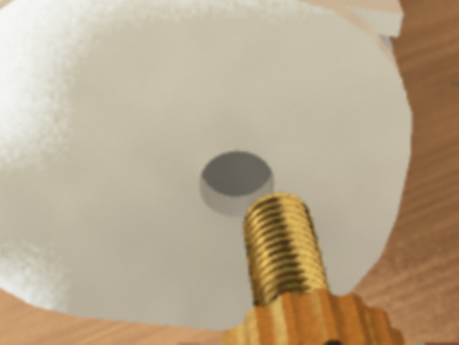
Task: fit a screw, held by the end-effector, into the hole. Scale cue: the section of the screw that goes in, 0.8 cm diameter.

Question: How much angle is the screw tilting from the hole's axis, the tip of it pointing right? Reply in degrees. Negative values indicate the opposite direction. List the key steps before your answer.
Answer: Tip at (277, 221)
10 mm back along its center line: (288, 277)
If it were straight, that would be at (280, 278)
The difference has a component of 8.0 px right
At about 9.61 px/mm, that's 8.0 / 9.61 = 0.8 mm
Its rear end leans asin(0.8 / 10) = 5° that way, so its tip points left
Answer: -5

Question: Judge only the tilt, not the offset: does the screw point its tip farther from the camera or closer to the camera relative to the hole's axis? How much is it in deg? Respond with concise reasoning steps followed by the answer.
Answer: If it were straight, the screw would be seen about 35° from end-on
It's seen about 35° from end-on
Its rear end leans 35 - 35 = 0°
Answer: 0 degrees

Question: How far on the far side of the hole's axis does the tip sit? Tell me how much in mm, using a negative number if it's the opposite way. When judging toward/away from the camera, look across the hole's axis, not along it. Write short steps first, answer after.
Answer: Tip at (277, 221), hole at (236, 184)
Gap along the axis ≈ 5.9 mm
Pushed straight in, it lands at (275, 191)
Its miss has a component of 8.8 px farther from the camera
Scale that way ≈ 7.46 px/mm
Offset = 8.8 / 7.46 = 1.2 mm
Answer: 1.2

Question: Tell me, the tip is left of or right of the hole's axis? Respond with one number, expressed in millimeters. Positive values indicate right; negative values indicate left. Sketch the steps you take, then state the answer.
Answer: Tip at (277, 221), hole at (236, 184)
Gap along the axis ≈ 5.9 mm
Pushed straight in, it lands at (275, 191)
Its miss has a component of 38.6 px right
Scale that way ≈ 8.54 px/mm
Offset = 38.6 / 8.54 = 4.5 mm
Answer: 4.5
